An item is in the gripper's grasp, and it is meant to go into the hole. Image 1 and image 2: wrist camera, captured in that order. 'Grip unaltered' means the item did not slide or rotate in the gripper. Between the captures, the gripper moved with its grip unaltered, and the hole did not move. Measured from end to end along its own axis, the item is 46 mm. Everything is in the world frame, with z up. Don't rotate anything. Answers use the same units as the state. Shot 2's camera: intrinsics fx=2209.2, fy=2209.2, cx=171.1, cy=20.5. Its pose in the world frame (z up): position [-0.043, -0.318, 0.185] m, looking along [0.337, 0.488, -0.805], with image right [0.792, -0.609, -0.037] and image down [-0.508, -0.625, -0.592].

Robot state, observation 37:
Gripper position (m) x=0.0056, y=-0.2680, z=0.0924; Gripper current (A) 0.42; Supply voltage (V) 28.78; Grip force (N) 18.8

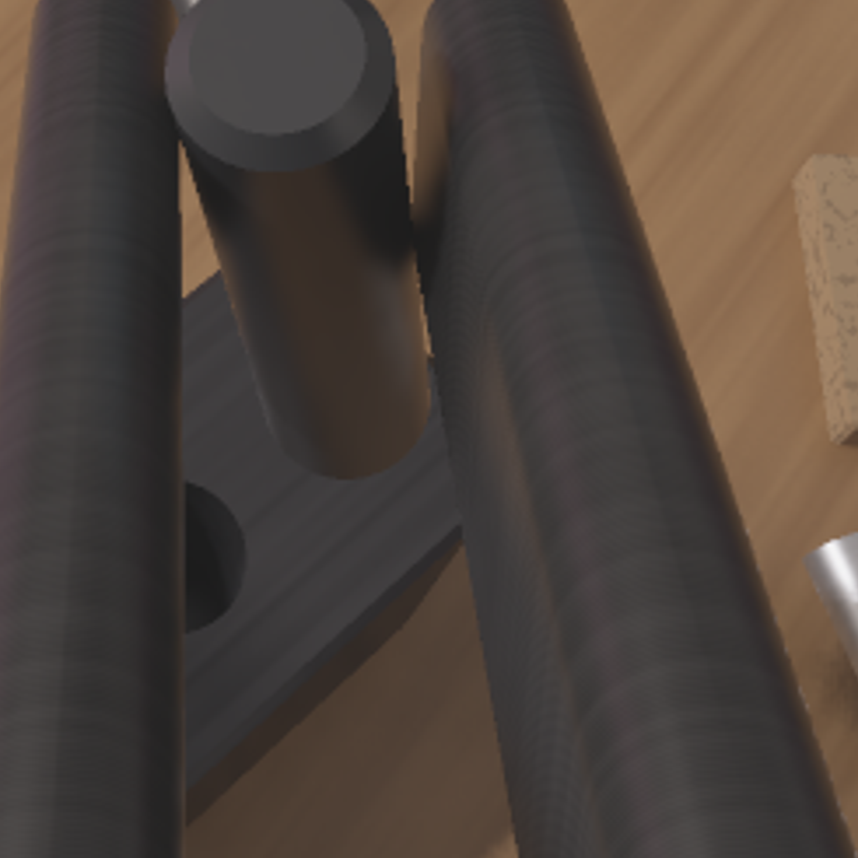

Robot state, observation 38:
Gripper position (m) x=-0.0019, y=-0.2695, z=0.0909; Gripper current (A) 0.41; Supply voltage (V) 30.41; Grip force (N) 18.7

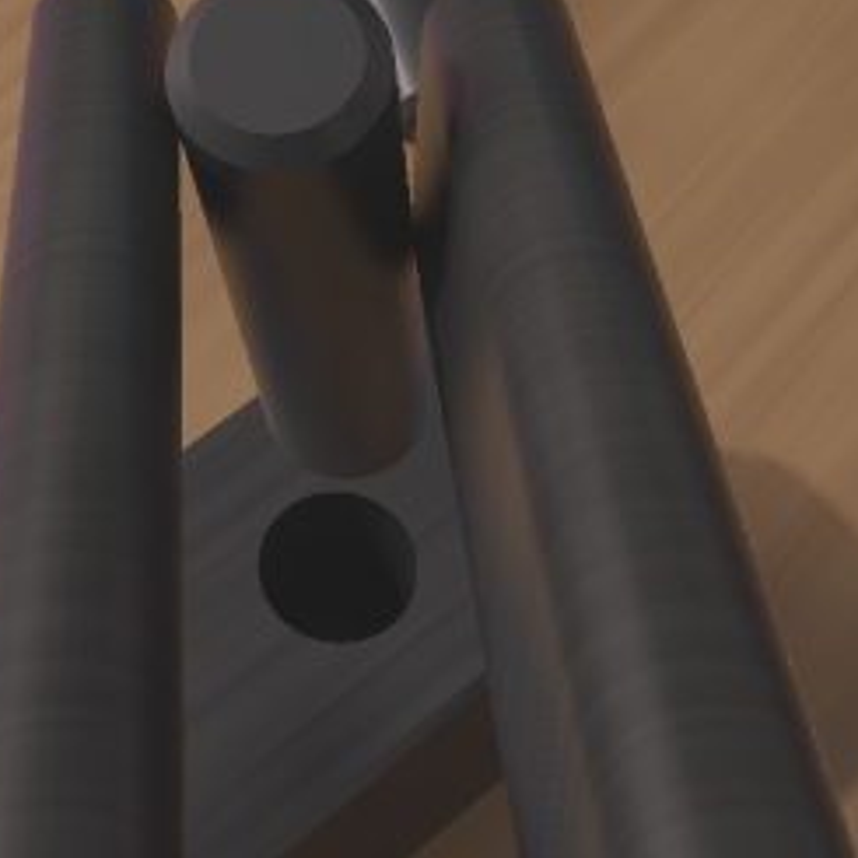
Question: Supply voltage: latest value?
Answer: 30.41 V
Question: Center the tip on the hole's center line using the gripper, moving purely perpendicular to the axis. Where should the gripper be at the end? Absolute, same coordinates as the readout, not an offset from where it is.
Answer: x=-0.0004, y=-0.2678, z=0.0909
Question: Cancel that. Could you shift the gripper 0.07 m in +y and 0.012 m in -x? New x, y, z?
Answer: x=-0.0139, y=-0.1995, z=0.0909
